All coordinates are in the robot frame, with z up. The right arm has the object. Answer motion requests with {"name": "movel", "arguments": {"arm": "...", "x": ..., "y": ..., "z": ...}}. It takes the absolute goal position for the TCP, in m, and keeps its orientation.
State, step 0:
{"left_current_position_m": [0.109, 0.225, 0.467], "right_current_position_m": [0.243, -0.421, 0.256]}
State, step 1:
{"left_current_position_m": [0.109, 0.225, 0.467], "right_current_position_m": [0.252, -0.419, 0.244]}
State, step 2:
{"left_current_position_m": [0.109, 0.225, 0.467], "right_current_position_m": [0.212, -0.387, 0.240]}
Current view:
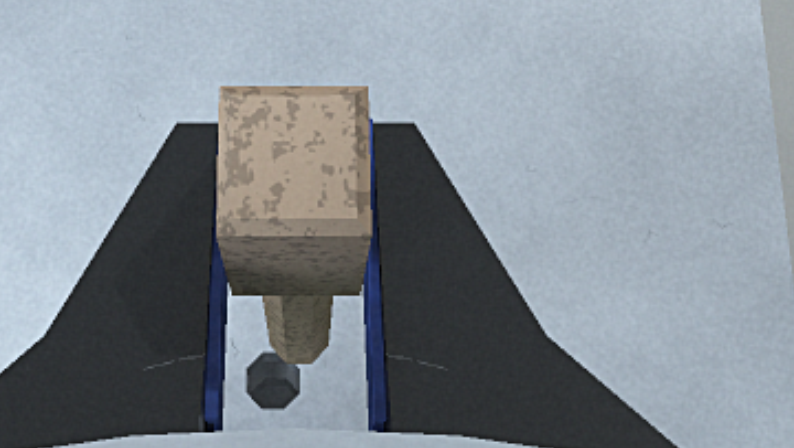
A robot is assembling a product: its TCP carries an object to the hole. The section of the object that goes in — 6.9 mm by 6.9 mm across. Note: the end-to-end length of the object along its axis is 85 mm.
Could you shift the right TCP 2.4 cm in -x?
{"name": "movel", "arguments": {"arm": "right", "x": 0.188, "y": -0.387, "z": 0.240}}
